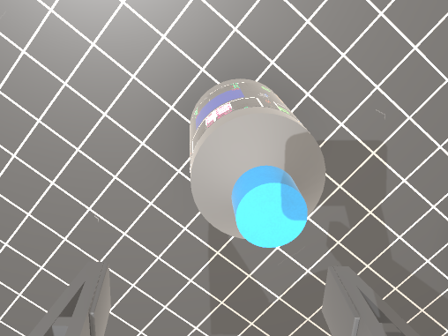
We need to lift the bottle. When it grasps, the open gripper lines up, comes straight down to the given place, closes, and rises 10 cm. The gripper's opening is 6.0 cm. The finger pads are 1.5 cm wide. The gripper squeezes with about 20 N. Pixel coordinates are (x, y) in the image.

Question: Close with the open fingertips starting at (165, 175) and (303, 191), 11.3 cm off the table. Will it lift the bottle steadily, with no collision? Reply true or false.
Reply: true
